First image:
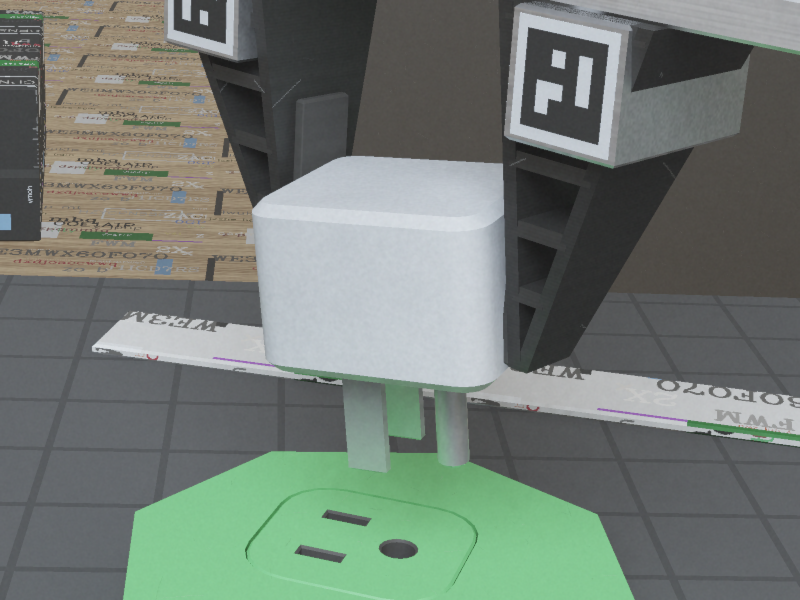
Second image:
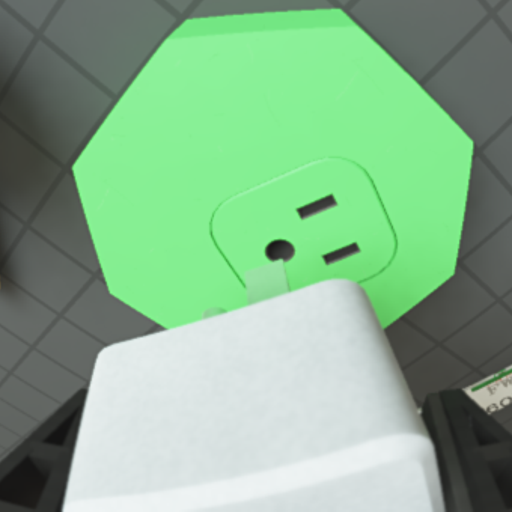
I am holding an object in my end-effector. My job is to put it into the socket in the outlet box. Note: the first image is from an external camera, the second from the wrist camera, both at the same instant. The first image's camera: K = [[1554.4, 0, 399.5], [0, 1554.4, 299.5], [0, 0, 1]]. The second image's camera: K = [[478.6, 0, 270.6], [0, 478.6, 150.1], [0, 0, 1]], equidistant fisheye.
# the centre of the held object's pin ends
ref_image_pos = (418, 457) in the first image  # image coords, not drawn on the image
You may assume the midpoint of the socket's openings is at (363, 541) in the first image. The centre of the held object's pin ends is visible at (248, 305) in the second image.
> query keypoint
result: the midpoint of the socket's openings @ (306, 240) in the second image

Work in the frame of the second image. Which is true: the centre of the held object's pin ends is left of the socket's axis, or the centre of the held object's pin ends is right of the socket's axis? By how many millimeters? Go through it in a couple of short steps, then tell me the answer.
Tip at (248, 305), socket at (306, 240)
Gap along the axis ≈ 19.4 mm
Pushed straight in, it lands at (252, 239)
Its miss has a component of 54.2 px left
Scale that way ≈ 4.99 px/mm
Offset = 54.2 / 4.99 = 10.9 mm
Answer: left, 10.9 mm

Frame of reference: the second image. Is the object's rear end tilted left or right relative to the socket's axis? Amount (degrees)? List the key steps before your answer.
Tip at (248, 305)
30 mm back along its center line: (264, 457)
If it were straight, that would be at (239, 464)
The difference has a component of 25.7 px right
At about 8.26 px/mm, that's 25.7 / 8.26 = 3.1 mm
Its rear end leans asin(3.1 / 30) = 6° that way, so its tip points left
Answer: right, 6°

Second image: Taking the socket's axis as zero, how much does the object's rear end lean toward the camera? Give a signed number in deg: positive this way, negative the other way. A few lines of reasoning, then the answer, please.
If it were straight, the object would be seen about 43° from end-on
It's seen about 40° from end-on
Its rear end leans 43 - 40 = 3° toward the camera, so its tip points away from the camera
Answer: 3

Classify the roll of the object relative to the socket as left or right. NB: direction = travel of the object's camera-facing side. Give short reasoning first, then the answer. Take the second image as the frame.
Across its tip, its midline runs from (203, 319) to (294, 290)
Matched to the socket, that would run from (206, 323) to (292, 285)
So it's rolled about 8° right
Answer: right

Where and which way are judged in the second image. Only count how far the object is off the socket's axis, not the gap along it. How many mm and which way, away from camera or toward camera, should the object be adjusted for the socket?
0.8 mm away from the camera.

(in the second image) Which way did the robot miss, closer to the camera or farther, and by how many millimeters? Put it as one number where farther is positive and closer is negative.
-0.8 mm
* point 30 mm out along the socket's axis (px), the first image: (373, 370)
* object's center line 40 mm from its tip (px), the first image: (402, 204)
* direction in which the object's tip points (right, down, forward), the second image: [-0.10, -0.36, 0.93]
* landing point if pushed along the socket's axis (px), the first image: (410, 568)

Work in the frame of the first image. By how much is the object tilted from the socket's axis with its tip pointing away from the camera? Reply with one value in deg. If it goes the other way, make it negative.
-1
